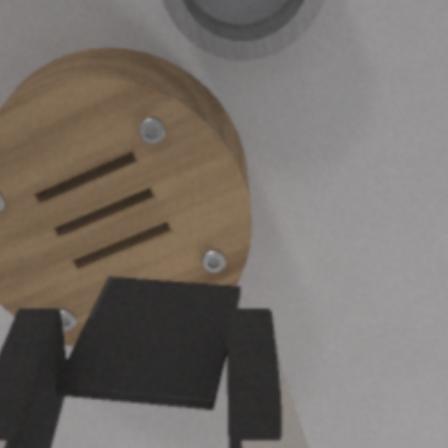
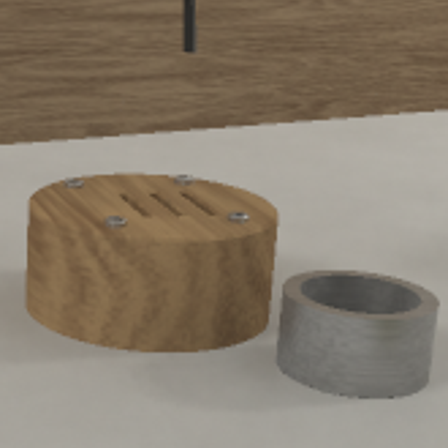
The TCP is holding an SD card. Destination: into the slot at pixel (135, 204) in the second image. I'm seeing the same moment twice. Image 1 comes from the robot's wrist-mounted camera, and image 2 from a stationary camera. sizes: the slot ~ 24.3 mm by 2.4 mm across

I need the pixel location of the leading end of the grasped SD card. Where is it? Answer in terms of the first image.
[174, 285]
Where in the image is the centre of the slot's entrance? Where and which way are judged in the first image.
[121, 246]
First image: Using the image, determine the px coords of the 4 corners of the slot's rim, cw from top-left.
[72, 261], [166, 222], [171, 231], [77, 270]
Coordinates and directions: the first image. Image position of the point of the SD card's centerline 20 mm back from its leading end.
[150, 351]
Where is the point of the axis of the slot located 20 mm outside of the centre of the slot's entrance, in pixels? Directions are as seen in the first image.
[111, 286]
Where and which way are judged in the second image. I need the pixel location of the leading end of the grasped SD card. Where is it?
[190, 52]
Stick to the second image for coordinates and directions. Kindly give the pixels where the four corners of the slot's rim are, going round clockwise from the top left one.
[117, 193], [126, 193], [155, 216], [146, 217]
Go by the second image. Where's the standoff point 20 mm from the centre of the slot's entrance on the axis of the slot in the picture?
[140, 131]
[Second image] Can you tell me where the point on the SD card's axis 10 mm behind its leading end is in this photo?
[189, 11]
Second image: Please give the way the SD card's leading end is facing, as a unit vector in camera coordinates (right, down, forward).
[0.03, 0.99, 0.12]
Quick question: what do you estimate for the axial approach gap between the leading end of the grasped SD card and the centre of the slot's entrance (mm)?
43.2
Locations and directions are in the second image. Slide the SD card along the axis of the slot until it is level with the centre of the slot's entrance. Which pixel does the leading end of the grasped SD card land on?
[178, 222]
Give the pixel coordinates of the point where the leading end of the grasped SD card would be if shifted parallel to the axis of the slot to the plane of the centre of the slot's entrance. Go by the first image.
[182, 196]
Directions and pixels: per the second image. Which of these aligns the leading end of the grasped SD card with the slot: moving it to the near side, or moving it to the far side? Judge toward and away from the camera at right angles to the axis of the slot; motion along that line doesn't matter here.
far side
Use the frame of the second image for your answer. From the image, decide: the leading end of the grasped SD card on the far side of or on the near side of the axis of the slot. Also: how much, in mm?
15.1 mm to the near side
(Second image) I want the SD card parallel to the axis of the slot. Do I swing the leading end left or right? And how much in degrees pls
4° left
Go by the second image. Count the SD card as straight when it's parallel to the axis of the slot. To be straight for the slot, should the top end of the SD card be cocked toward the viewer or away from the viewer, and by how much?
Toward the viewer, 9°
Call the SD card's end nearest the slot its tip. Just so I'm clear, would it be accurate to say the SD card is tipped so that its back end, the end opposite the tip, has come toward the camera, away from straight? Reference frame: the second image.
No
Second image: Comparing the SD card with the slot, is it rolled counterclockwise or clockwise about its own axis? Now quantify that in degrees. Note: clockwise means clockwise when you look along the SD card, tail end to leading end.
23° clockwise
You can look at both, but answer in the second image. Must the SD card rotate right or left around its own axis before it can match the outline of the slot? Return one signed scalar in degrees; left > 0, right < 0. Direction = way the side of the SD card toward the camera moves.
-23
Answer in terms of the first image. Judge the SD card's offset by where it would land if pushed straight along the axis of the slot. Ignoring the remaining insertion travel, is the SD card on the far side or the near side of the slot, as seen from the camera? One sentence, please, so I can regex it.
It is on the near side.
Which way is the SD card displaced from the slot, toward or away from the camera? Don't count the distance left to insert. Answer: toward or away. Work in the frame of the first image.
toward
